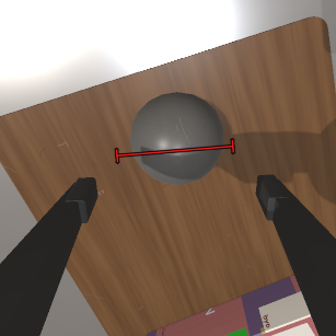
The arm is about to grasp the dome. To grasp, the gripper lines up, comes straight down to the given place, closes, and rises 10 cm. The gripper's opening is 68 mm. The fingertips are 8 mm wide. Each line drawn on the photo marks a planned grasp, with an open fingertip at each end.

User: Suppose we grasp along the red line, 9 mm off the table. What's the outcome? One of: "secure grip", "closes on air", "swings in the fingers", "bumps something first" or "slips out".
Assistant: secure grip
